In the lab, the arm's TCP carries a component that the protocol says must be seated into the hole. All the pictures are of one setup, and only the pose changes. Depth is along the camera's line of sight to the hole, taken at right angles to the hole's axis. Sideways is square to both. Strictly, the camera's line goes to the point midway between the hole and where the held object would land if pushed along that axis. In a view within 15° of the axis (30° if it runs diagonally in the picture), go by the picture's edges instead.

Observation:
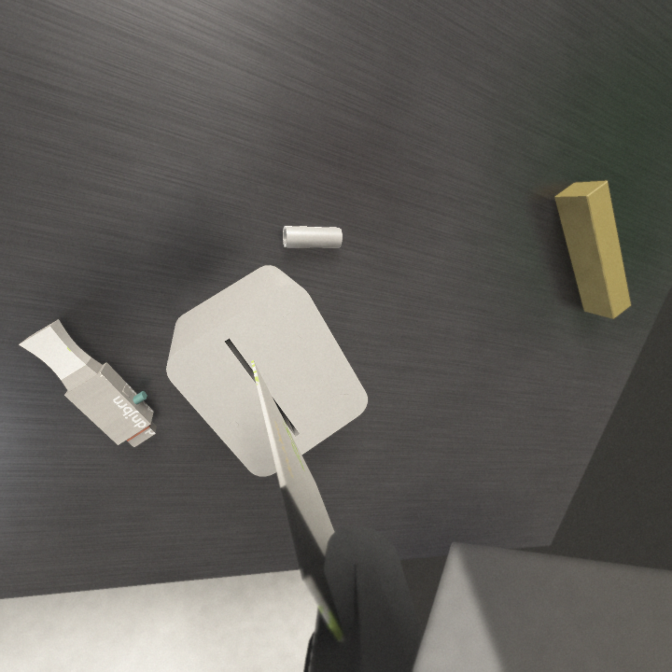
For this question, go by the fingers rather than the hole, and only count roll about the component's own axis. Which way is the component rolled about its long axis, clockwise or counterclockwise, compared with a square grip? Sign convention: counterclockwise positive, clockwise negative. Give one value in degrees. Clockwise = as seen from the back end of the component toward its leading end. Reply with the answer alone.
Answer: 30
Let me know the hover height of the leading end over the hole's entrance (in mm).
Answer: 29.1 mm

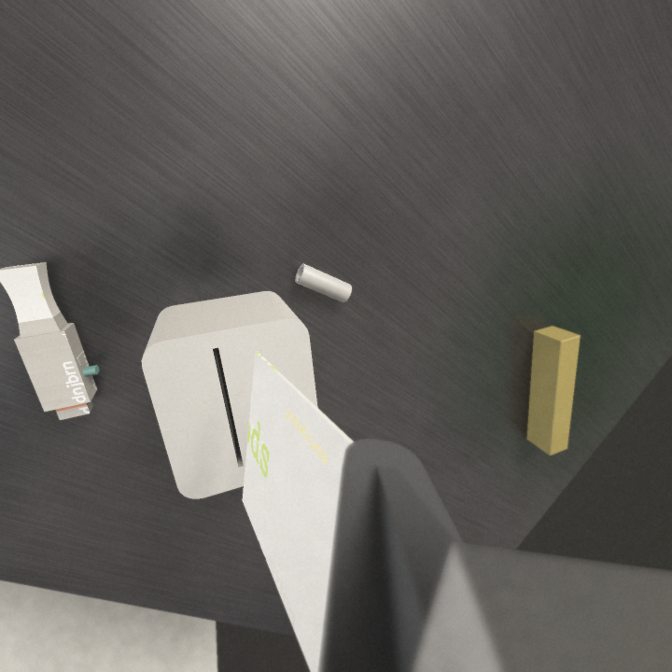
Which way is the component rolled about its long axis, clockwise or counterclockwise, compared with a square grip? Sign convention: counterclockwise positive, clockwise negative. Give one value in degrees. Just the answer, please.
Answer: 0
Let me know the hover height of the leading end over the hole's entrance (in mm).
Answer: 27.0 mm

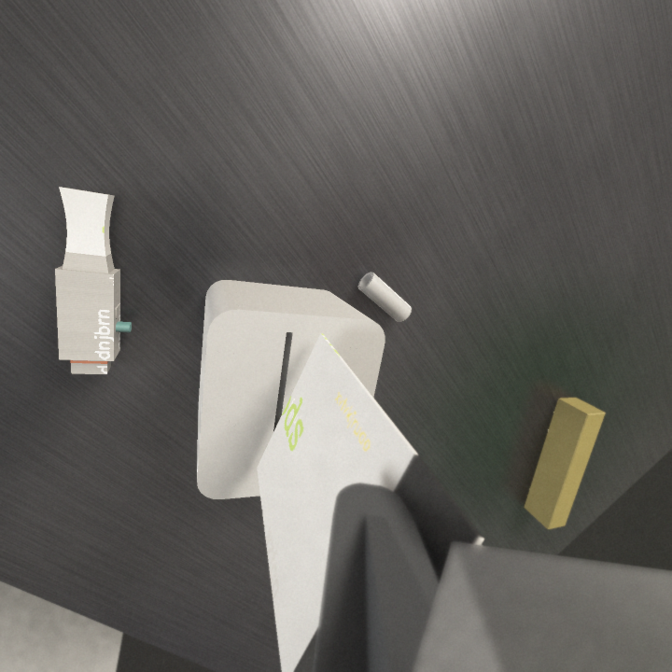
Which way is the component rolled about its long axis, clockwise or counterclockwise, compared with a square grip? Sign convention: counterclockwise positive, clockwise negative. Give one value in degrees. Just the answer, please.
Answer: -17
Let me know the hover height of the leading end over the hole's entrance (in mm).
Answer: 4.3 mm

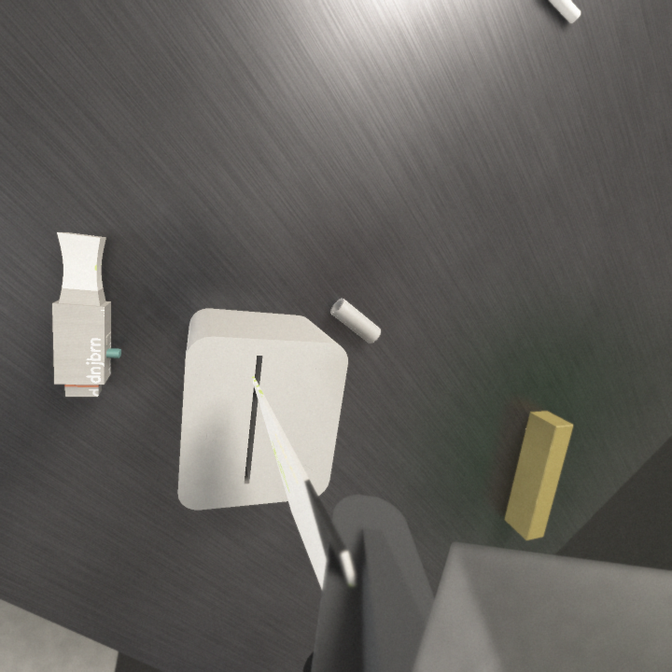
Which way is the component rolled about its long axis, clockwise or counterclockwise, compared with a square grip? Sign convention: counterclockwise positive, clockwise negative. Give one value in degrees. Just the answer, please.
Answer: 20
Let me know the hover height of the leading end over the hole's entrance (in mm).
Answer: 19.4 mm

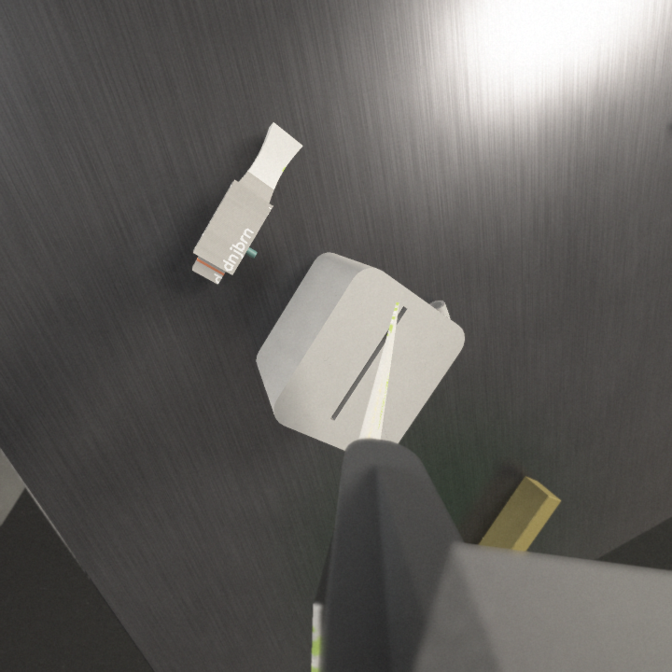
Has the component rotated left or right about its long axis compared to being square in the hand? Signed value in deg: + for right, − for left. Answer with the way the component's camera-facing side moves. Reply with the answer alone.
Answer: -4
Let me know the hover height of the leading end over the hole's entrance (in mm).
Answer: 26.3 mm

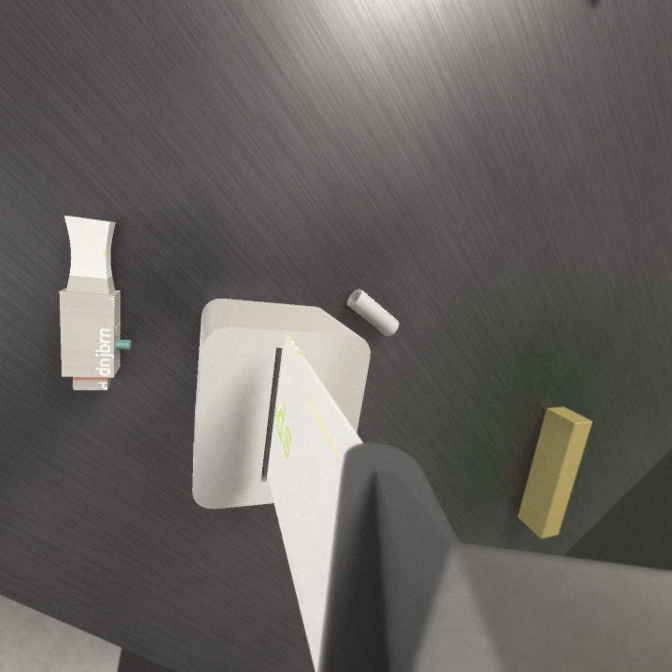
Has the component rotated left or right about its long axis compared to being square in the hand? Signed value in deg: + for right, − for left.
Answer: 0
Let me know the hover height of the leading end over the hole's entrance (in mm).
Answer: 10.8 mm

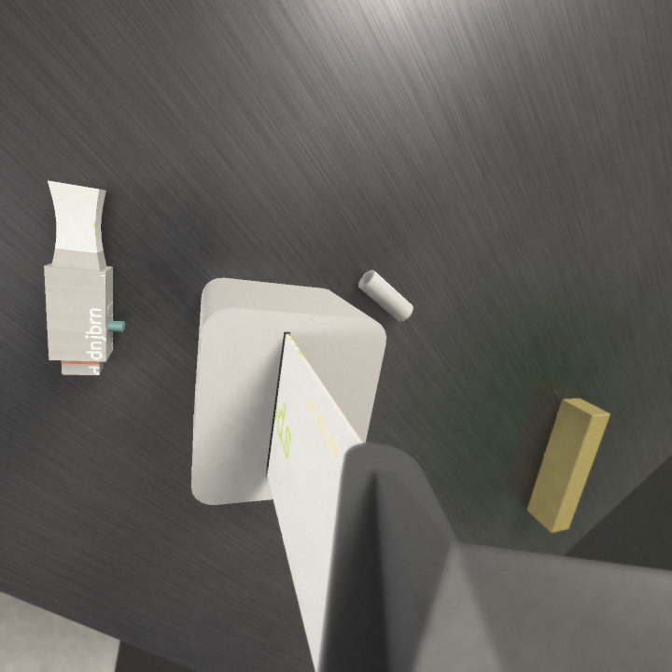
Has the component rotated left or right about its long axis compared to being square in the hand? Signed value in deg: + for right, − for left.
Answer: 0
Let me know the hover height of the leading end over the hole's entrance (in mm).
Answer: 0.2 mm

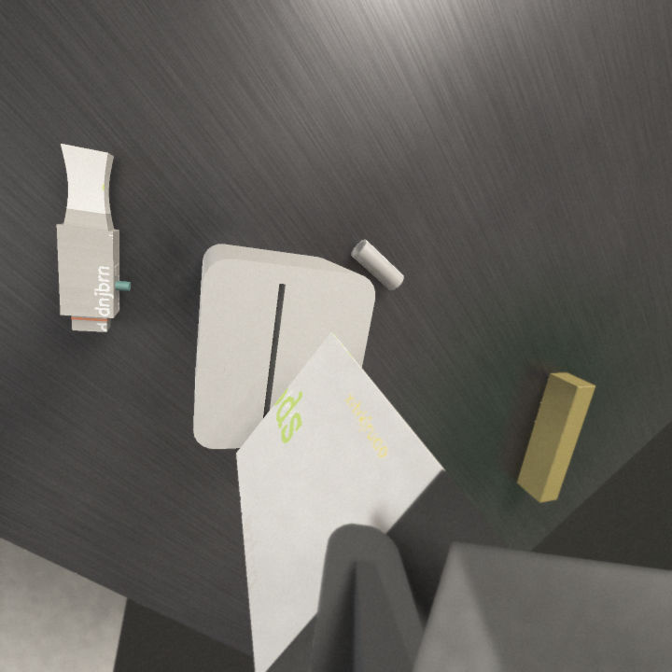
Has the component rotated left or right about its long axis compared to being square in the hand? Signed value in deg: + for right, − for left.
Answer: 29
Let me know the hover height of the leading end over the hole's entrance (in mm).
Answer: 15.0 mm
